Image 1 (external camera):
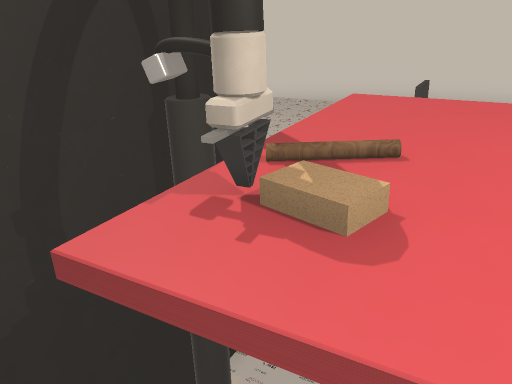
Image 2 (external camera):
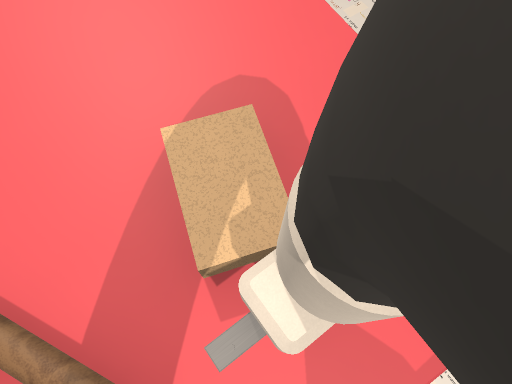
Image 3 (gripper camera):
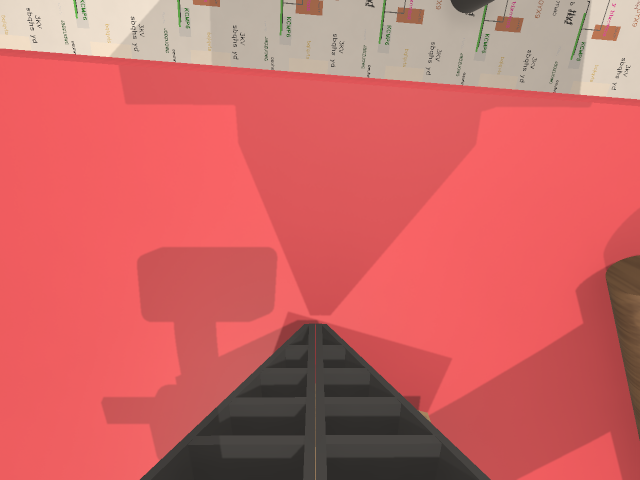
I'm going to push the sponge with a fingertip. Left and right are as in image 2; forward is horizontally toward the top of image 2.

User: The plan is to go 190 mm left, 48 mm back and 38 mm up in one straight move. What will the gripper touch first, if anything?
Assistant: Nothing
